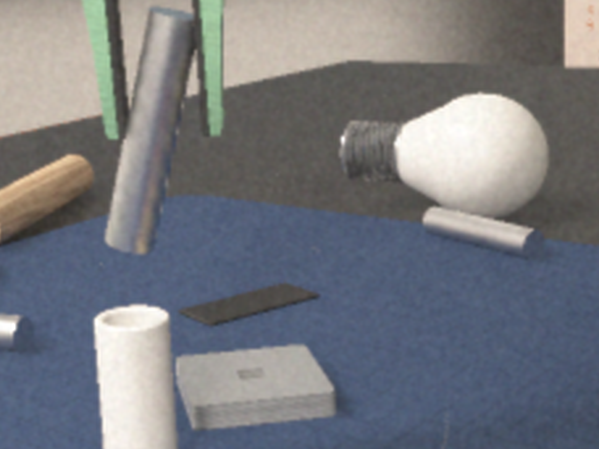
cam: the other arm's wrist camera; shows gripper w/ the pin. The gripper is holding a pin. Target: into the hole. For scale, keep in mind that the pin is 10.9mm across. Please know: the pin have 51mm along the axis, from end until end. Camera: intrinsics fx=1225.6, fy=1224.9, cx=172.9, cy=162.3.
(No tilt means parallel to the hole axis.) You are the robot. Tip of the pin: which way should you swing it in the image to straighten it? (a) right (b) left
a
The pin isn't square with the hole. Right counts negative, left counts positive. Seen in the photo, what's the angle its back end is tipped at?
-14°
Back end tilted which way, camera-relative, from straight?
Toward the camera.
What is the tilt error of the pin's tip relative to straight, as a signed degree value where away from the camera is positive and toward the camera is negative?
+6°
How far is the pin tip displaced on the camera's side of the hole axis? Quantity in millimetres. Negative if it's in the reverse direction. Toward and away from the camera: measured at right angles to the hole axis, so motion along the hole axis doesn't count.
-1.9
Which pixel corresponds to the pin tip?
(129, 243)
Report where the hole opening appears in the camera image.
(131, 317)
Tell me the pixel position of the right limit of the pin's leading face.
(154, 247)
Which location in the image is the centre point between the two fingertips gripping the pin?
(166, 132)
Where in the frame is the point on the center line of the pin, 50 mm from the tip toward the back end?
(174, 17)
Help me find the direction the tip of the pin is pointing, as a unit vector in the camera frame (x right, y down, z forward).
[-0.19, 0.94, 0.27]
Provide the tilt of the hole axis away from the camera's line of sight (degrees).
72 deg
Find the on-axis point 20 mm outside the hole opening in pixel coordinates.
(125, 227)
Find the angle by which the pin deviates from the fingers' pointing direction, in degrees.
16 deg
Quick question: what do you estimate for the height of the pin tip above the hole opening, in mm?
15.9 mm
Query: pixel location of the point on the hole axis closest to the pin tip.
(126, 246)
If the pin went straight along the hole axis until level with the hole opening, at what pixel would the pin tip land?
(134, 314)
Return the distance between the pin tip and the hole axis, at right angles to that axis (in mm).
2.1 mm
